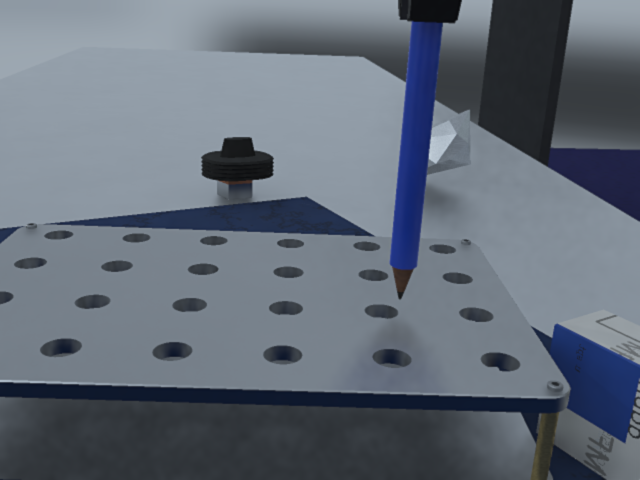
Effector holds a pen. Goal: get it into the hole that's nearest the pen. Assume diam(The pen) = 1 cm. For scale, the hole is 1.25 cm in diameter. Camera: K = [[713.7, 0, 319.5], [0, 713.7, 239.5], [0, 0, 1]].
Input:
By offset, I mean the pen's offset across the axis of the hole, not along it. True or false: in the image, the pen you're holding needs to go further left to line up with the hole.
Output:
True
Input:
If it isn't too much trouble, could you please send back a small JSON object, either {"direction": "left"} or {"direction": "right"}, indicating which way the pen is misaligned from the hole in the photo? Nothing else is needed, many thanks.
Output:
{"direction": "right"}
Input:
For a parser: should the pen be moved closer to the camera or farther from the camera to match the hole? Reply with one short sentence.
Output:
It should be moved closer to the camera.
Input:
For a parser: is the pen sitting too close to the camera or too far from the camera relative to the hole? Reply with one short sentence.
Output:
It is too far from the camera.
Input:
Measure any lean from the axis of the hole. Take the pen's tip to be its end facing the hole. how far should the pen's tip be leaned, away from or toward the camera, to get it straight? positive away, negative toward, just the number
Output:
-1.6°
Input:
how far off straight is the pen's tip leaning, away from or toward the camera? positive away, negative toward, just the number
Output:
+1.6°
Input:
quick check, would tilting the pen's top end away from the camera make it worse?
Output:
no
